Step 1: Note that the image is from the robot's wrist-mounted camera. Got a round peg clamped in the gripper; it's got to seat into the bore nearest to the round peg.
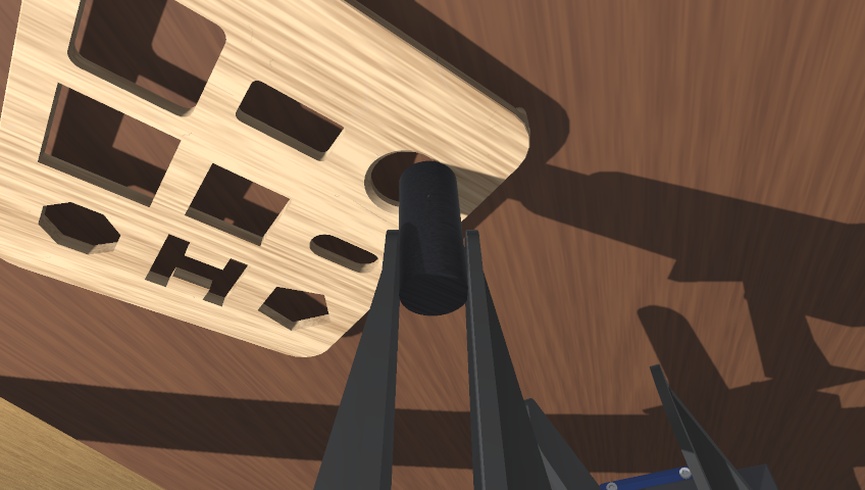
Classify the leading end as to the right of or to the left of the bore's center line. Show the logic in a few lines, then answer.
Leading end at (428, 183), bore at (407, 184)
Gap along the axis ≈ 0.4 mm
Pushed straight in, it lands at (428, 183)
Its miss has a component of 20.9 px right
Scale that way ≈ 3.02 px/mm
Offset = 20.9 / 3.02 = 6.9 mm
Answer: Right

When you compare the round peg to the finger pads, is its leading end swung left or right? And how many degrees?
2° left

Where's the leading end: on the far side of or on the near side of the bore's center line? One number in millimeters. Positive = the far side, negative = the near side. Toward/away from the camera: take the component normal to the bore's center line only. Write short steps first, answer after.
Leading end at (428, 183), bore at (407, 184)
Gap along the axis ≈ 0.4 mm
Pushed straight in, it lands at (428, 183)
Its miss has a component of 1.6 px to the near side
Scale that way ≈ 2.32 px/mm
Offset = 1.6 / 2.32 = 0.7 mm
Answer: -0.7

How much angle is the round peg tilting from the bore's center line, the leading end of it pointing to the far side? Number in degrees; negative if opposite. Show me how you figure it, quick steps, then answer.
Leading end at (428, 183)
30 mm back along its center line: (431, 250)
If it were straight, that would be at (429, 250)
The difference has a component of 0.1 px to the far side
At about 2.32 px/mm, that's 0.1 / 2.32 = 0.0 mm
Its back end leans asin(0.0 / 30) = 0° that way
Answer: 0

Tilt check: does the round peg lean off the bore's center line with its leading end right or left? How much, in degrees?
1° left

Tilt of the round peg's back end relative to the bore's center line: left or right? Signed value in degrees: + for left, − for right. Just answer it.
-1

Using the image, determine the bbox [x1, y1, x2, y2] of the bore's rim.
[370, 155, 443, 211]
